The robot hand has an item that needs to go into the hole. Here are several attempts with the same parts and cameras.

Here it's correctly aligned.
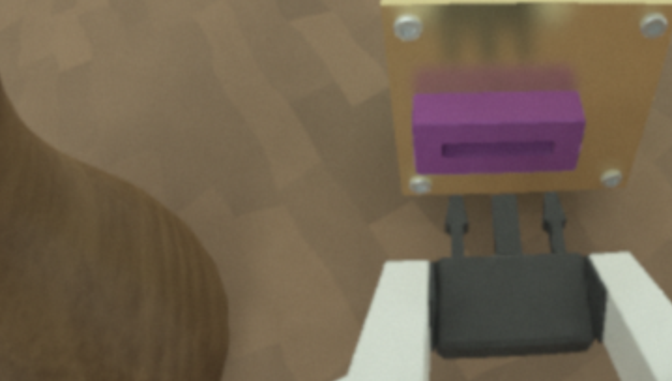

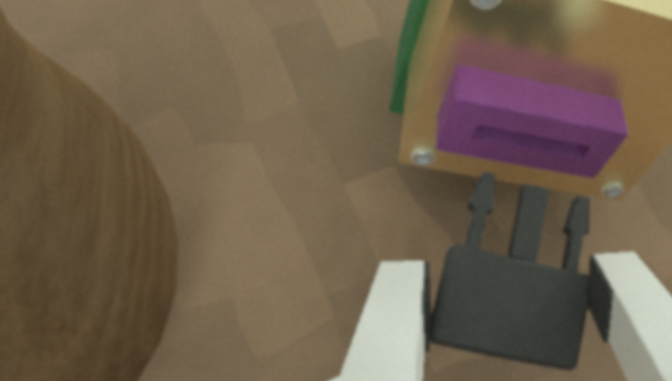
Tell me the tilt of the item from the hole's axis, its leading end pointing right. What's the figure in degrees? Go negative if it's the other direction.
13
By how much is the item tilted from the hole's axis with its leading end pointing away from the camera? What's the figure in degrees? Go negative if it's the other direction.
-15
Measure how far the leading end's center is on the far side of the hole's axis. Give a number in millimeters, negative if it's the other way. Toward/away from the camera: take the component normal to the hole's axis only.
0.0
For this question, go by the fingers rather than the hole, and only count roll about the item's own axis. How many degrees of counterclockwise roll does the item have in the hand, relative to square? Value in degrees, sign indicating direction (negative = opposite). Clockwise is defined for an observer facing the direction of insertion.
-9
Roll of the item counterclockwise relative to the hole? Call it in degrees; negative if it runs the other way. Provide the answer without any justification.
4
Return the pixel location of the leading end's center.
[534, 187]
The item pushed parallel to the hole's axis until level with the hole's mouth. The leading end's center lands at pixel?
[532, 142]
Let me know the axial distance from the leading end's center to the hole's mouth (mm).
12.0

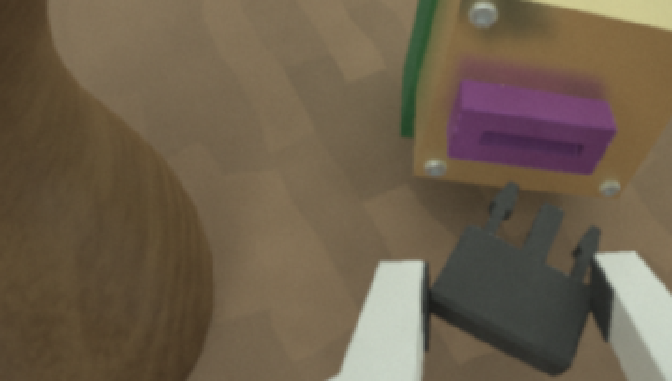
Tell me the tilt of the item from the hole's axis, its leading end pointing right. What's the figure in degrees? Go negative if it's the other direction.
23
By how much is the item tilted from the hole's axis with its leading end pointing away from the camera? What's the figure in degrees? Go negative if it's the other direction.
13
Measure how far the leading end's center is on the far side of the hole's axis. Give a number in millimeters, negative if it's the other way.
-1.7
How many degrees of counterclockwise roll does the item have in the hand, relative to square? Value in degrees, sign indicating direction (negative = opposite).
-18
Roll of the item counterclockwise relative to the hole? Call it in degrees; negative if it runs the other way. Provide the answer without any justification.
-3
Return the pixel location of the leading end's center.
[552, 210]
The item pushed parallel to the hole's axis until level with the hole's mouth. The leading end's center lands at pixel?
[540, 138]
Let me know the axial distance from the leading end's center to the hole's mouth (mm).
22.0

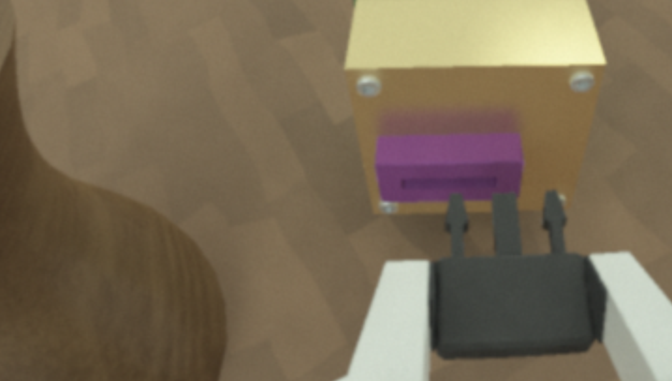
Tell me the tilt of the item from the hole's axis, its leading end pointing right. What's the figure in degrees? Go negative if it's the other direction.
0
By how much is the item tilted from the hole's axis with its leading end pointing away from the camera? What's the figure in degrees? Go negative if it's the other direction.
0
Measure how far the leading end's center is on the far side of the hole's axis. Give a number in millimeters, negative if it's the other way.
-25.6
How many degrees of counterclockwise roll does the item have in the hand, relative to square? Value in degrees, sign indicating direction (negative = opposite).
0
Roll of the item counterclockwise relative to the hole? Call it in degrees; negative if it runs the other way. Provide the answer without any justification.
0
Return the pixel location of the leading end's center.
[503, 197]
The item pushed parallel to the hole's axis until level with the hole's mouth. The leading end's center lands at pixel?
[496, 119]
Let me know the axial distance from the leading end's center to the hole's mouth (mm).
23.3

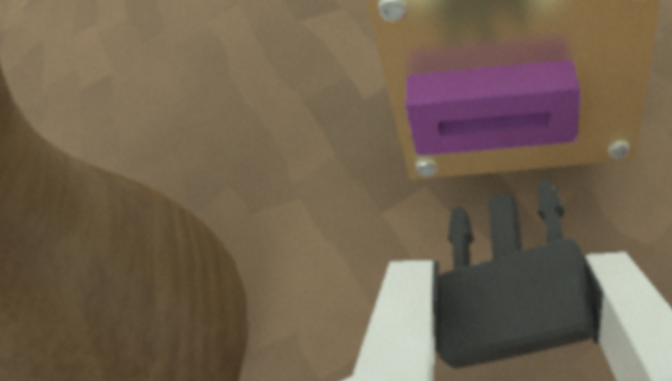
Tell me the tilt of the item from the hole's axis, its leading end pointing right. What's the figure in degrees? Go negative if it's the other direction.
0
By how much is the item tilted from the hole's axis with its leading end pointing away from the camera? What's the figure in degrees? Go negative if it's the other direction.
0
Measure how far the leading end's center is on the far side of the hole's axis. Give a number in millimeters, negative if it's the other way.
4.7
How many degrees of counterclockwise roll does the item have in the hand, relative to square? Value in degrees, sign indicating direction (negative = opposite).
26
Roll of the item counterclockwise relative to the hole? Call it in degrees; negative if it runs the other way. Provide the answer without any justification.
20
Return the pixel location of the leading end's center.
[502, 199]
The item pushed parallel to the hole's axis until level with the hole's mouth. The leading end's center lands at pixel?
[496, 137]
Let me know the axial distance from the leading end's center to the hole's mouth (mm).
18.5

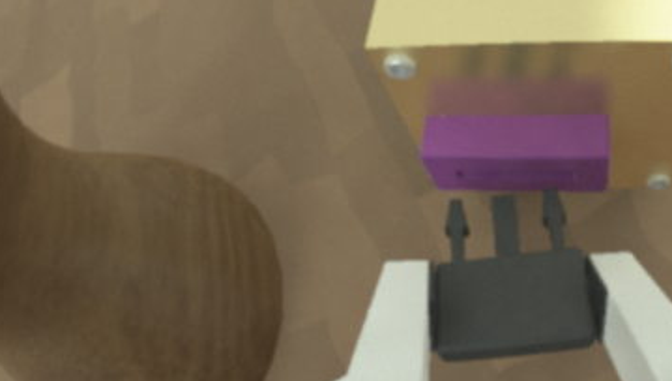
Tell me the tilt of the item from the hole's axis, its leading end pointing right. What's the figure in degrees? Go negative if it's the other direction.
-8
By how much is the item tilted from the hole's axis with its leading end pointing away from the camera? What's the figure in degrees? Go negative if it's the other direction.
15
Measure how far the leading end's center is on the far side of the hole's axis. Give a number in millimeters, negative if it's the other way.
3.0
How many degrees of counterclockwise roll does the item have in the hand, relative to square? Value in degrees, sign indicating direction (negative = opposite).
8
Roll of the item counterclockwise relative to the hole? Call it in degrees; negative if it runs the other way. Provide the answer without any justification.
-2
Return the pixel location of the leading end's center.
[503, 199]
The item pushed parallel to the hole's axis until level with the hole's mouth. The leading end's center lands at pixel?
[504, 180]
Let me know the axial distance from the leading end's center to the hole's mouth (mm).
4.6

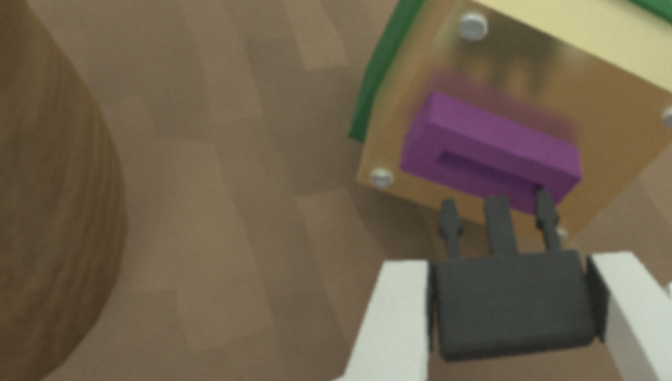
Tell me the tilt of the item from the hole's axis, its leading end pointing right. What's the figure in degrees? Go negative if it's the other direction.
-8
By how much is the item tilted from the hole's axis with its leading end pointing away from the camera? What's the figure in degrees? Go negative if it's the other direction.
-1
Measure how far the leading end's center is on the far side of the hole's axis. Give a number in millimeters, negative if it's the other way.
-1.9
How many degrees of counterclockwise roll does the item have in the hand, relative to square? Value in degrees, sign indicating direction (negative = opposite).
0
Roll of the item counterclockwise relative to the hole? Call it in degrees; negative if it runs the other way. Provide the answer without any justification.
26
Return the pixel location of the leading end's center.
[495, 200]
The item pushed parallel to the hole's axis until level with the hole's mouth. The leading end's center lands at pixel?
[495, 169]
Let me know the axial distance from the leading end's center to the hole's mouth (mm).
9.3

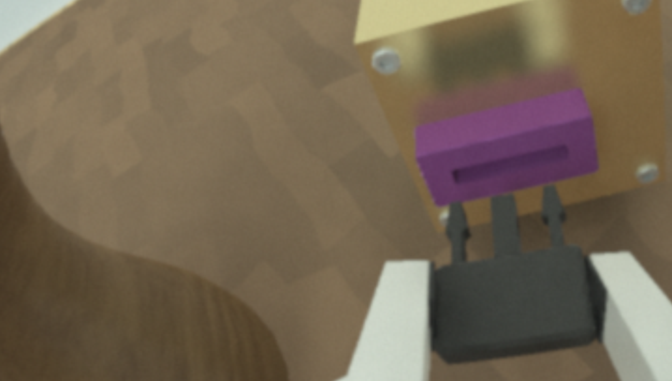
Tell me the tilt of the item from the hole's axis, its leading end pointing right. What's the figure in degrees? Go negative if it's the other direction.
3
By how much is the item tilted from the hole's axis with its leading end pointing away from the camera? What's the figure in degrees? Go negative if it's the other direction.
-5
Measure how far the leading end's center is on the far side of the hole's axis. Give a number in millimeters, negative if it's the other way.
2.2
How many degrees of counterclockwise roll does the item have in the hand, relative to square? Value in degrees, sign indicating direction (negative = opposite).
14
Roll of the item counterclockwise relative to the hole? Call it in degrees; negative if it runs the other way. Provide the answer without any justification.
0
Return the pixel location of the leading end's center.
[503, 199]
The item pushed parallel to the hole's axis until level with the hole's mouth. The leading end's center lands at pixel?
[499, 173]
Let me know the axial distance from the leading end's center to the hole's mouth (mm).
7.9
